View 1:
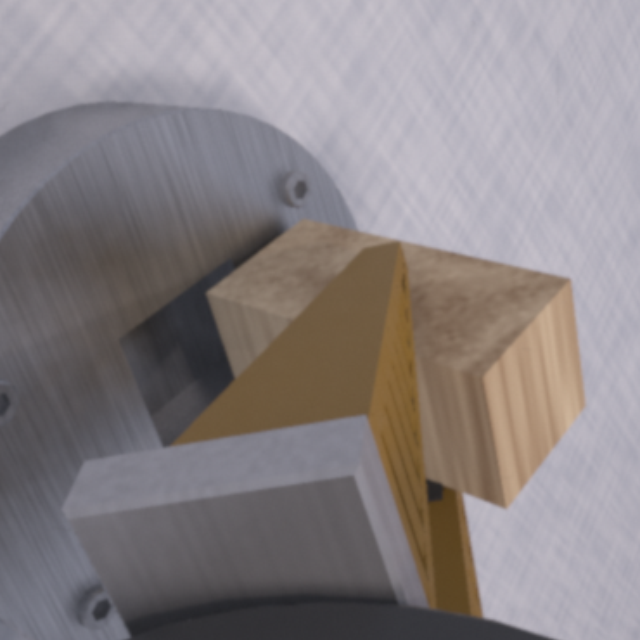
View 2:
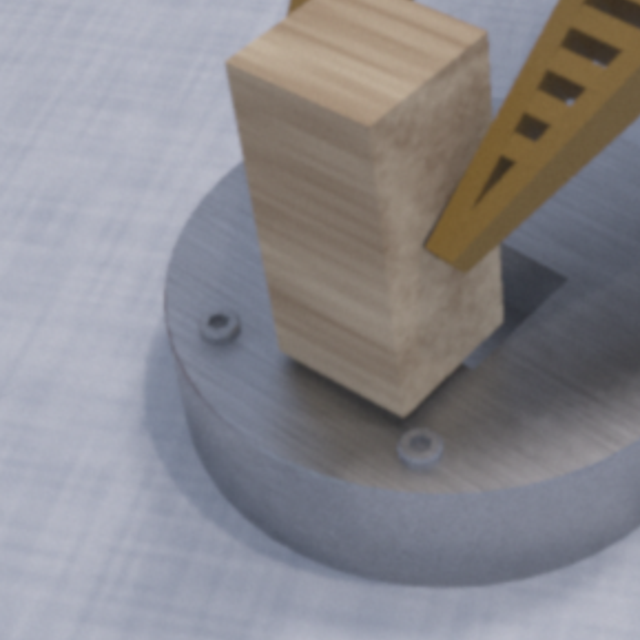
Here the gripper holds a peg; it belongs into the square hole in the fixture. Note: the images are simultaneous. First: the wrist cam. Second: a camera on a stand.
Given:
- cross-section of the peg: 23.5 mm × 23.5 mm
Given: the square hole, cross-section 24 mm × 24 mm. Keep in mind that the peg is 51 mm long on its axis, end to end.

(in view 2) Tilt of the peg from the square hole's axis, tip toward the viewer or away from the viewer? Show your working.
If it were straight, the peg would be seen about 43° from end-on
It's seen about 45° from end-on
Its tail end leans 45 - 43 = 2° away from the viewer, so its tip points toward the viewer
So: Toward

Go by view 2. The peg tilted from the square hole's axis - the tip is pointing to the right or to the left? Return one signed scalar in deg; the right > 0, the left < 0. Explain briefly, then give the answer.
Tip at [391, 335]
50 mm back along its center line: [358, 54]
If it were straight, that would be at [373, 62]
The difference has a component of 15.2 px to the left
At about 7.98 px/mm, that's 15.2 / 7.98 = 1.9 mm
Its tail end leans asin(1.9 / 50) = 2° that way, so its tip points to the right
So: 2

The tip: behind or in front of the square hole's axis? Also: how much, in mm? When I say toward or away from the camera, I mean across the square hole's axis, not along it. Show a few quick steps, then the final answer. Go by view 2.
View 2: tip at [391, 335], square hole at [460, 288]
View 1: tip at [274, 312], square hole at [200, 358]
Let g be the gap along the axis, d the offset away from view 2's camera, and s the offset to the right in view 2
s ≈ -10.6 mm
In view 2 it looks -6.8 mm out along the axis: 0.71 g + 0.71 d + 0.02 s = -6.8
In view 1 it looks -11.0 mm across the axis (down is positive): 1.0 d - 0.02 s = -11.0
Solving: g = 1.9 mm, d = -11.2 mm
So: 11.2 mm in front
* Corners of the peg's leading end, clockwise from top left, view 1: [206, 292], [303, 218], [332, 328], [245, 407]
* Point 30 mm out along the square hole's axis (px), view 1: [340, 401]
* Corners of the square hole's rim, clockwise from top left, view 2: [349, 298], [448, 213], [569, 278], [473, 369]
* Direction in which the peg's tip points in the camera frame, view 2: [0.03, 0.69, 0.73]
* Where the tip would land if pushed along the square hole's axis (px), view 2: [392, 344]
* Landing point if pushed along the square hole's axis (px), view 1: [266, 310]
